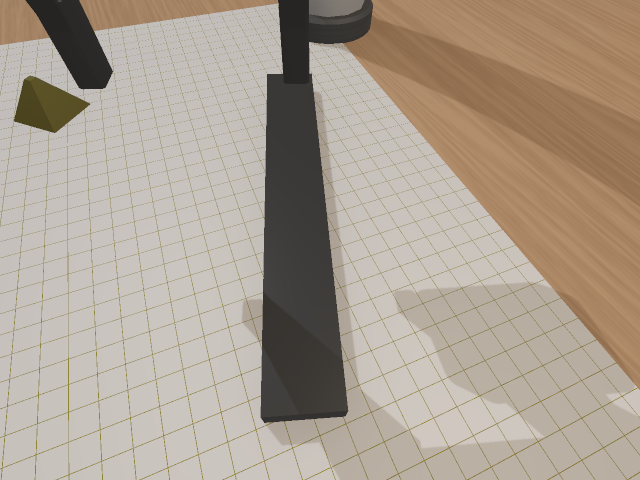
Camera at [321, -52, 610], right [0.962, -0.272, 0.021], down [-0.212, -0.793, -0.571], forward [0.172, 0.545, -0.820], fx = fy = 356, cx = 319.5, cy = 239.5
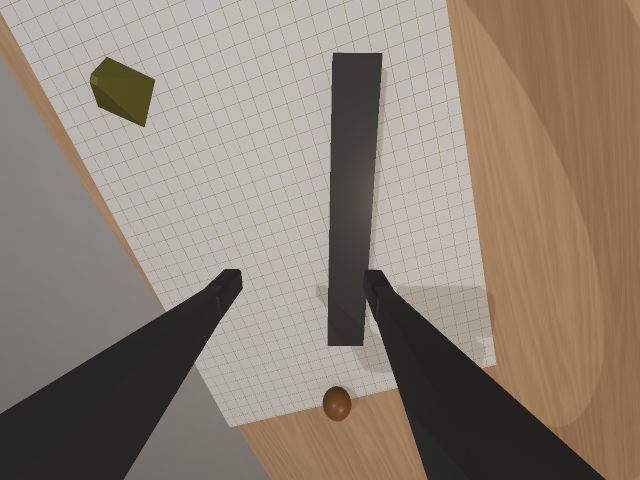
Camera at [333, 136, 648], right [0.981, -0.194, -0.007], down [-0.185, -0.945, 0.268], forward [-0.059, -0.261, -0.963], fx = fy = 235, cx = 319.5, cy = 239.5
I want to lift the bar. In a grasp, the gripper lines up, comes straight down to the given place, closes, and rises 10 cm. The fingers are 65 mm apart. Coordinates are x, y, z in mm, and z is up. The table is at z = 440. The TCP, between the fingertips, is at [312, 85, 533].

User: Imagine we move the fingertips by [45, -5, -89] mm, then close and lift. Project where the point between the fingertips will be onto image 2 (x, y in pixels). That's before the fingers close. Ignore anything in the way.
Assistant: [361, 233]

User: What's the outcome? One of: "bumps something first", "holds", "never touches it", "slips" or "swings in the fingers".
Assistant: holds

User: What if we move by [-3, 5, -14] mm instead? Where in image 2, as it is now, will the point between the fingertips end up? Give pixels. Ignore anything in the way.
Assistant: [297, 263]

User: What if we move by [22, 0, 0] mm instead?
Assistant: [343, 272]

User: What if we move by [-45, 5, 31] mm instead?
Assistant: [188, 319]

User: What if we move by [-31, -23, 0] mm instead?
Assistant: [258, 325]

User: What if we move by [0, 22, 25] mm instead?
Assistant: [286, 256]

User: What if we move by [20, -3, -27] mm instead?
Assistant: [337, 260]

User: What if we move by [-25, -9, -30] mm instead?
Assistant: [272, 279]
